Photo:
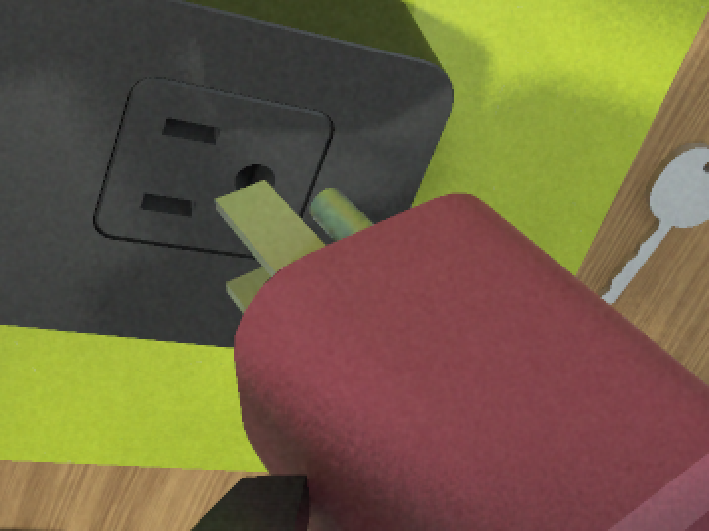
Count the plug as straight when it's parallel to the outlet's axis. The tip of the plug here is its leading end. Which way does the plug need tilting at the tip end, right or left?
Right

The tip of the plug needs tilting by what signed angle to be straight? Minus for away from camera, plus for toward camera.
-4°

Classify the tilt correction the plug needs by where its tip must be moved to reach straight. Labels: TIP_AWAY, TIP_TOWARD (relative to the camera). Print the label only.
TIP_AWAY

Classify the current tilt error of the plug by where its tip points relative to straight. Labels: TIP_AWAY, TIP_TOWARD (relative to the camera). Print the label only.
TIP_TOWARD

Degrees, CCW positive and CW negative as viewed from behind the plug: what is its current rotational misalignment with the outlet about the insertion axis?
22°

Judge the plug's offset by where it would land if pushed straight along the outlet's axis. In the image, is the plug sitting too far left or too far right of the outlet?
Right

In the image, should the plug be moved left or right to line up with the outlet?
Left

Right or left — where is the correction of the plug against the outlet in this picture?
Left

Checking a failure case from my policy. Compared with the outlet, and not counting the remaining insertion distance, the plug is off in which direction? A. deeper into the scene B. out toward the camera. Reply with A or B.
B

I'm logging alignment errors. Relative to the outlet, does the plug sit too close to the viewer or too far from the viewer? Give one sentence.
It sits too close to the viewer.
